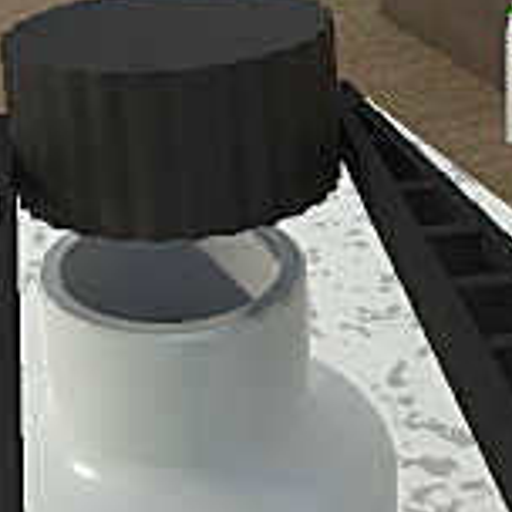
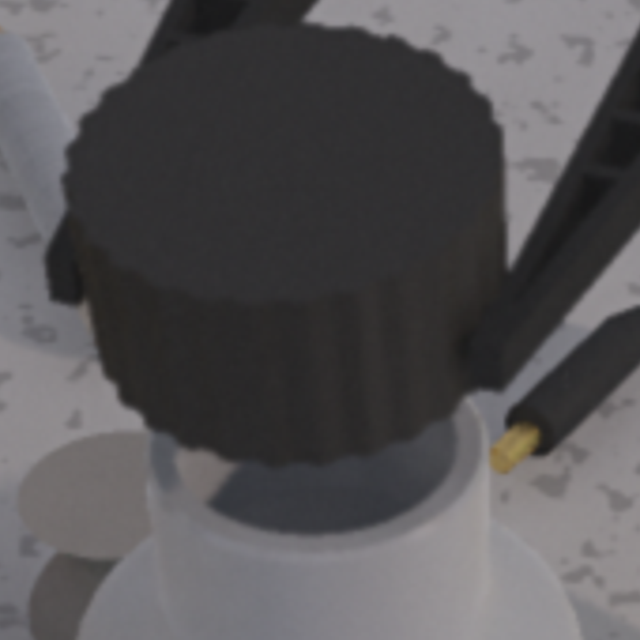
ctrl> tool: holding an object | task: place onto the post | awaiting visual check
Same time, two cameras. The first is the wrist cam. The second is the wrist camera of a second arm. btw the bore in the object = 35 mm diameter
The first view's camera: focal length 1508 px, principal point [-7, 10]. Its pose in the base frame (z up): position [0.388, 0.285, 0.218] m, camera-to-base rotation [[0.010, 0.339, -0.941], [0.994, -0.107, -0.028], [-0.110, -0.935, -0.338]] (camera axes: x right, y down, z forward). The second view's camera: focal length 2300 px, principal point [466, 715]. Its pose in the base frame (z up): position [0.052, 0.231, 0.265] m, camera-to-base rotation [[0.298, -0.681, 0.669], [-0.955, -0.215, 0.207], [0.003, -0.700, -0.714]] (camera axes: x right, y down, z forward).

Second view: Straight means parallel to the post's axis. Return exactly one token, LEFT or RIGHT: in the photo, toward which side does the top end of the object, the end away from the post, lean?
LEFT
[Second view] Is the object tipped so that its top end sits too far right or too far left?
left
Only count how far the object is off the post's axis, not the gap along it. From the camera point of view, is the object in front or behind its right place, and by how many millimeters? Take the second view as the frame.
Behind, 2.7 mm
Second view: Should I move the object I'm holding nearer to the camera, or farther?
I should move it nearer.
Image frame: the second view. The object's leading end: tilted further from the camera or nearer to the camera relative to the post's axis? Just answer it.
Further
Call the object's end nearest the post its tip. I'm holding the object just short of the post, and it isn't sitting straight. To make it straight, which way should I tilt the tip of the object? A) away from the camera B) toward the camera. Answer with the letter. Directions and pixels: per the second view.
B
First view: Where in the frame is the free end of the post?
[168, 263]
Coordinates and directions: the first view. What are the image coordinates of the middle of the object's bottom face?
[176, 178]
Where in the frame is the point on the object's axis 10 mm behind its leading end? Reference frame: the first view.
[170, 101]
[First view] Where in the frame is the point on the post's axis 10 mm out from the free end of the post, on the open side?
[163, 193]
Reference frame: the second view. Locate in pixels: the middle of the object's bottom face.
[302, 319]
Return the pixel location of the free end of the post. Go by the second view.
[316, 442]
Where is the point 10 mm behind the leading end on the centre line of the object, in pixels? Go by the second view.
[293, 238]
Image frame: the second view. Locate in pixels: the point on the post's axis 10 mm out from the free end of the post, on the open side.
[312, 361]
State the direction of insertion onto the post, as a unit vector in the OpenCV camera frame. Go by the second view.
[0.00, 0.70, 0.71]
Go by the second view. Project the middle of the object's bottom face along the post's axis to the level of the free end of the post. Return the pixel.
[309, 425]
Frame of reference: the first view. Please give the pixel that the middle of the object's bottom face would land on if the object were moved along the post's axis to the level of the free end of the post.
[183, 271]
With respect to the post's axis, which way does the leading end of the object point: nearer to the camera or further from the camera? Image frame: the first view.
Nearer
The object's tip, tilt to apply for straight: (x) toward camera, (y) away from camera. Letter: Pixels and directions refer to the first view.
y
